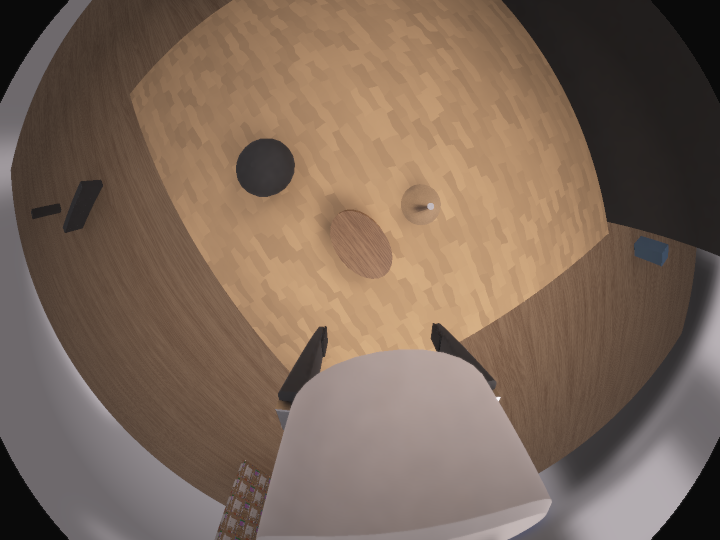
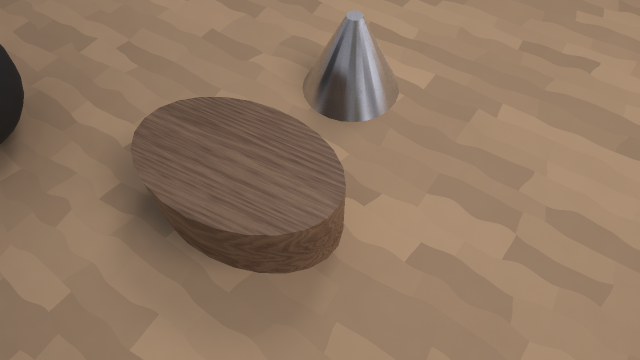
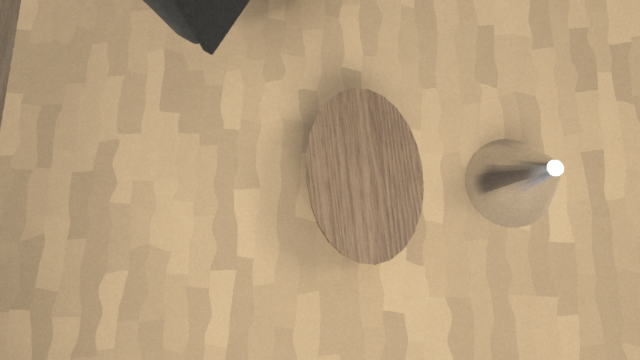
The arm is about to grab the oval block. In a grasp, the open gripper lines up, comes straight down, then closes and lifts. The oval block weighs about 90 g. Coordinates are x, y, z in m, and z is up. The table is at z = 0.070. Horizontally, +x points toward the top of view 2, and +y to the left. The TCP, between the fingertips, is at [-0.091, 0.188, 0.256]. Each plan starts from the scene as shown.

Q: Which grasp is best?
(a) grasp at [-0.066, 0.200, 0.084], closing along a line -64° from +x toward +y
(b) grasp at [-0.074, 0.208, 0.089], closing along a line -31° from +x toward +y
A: (b)
